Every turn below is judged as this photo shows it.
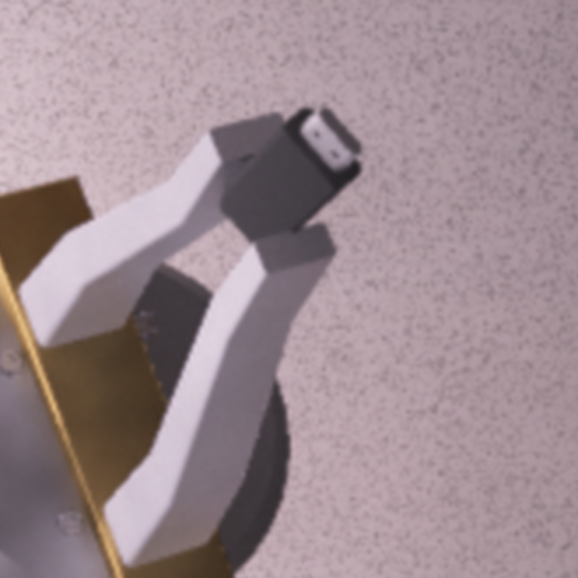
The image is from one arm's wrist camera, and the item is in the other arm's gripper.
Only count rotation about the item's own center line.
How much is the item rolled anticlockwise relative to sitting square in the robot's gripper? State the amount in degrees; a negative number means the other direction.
24

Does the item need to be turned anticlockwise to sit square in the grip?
no
